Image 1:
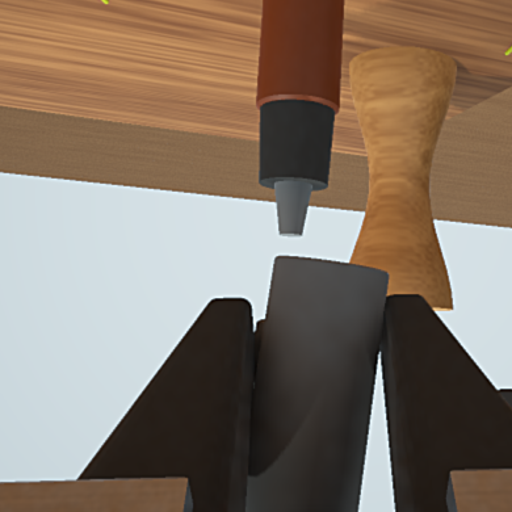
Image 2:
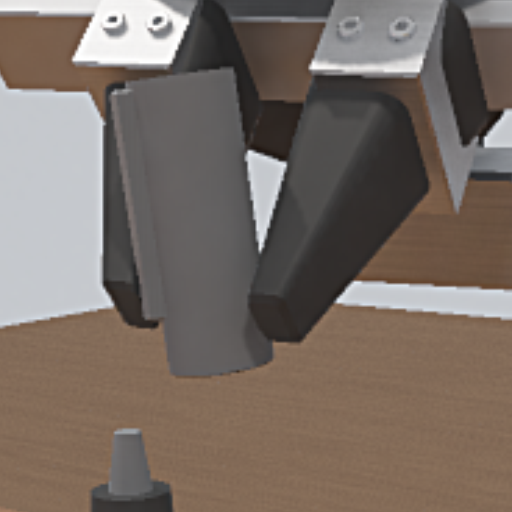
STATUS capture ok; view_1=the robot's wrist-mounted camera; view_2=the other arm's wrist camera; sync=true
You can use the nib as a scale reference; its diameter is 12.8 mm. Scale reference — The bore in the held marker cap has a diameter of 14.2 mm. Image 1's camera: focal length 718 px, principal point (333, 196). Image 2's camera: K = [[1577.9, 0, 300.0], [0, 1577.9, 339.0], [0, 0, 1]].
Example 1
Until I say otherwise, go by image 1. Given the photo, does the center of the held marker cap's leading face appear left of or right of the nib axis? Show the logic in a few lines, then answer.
Leading end at (332, 264), nib at (290, 235)
Gap along the axis ≈ 6.3 mm
Pushed straight on, it lands at (334, 219)
Its miss has a component of 42.3 px right
Scale that way ≈ 6.58 px/mm
Offset = 42.3 / 6.58 = 6.4 mm
Answer: Right
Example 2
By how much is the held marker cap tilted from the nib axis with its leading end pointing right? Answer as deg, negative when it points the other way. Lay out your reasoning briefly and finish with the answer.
Leading end at (332, 264)
30 mm back along its center line: (299, 491)
If it were straight, that would be at (321, 495)
The difference has a component of 22.5 px left
At about 7.66 px/mm, that's 22.5 / 7.66 = 2.9 mm
Its back end leans asin(2.9 / 30) = 6° that way, so its leading end points right
Answer: 6
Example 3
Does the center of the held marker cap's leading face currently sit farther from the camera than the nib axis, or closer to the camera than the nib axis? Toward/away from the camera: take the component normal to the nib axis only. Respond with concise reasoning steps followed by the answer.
Image 1: leading end at (332, 264), nib at (290, 235)
Image 2: leading end at (222, 366), nib at (127, 431)
Let g be the gap along the axis, d the offset away from image 1's camera, and s the offset to the right in image 1
s ≈ 6.4 mm
In image 1 it looks 3.7 mm out along the axis: 0.99 g + 0.13 d = 3.7
In image 2 it looks 14.7 mm across the axis (right is positive): -0.49 d + 0.87 s = 14.7
Solving: g = 6.2 mm, d = -18.6 mm
Answer: Closer
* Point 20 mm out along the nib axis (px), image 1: (283, 359)
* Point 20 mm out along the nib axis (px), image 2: (119, 292)
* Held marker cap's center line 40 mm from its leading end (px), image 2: (183, 100)
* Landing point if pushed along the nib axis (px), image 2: (224, 406)
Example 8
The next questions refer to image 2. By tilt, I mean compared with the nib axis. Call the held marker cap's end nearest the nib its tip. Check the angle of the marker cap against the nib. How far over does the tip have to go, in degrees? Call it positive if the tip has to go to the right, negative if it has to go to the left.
-6°
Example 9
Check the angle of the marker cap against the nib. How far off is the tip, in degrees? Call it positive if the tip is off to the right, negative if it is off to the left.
+6°
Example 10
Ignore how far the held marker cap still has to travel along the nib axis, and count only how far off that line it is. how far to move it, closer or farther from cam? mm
closer, 13.4 mm
